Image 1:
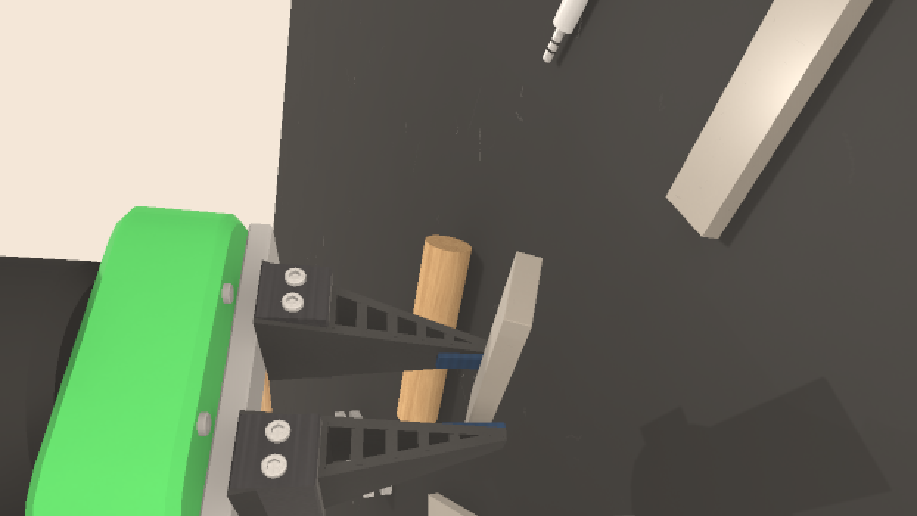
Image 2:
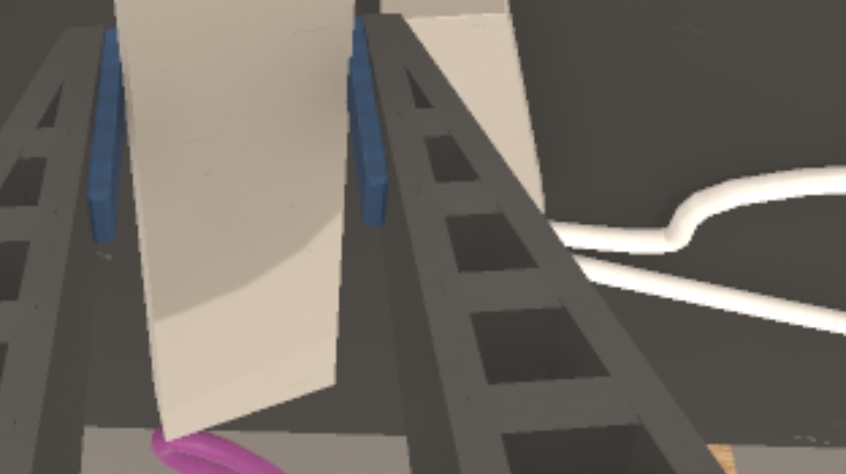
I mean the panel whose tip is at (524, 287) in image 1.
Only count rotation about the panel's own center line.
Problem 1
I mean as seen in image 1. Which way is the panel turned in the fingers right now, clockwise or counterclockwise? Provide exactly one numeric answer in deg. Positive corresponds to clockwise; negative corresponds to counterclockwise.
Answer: +14
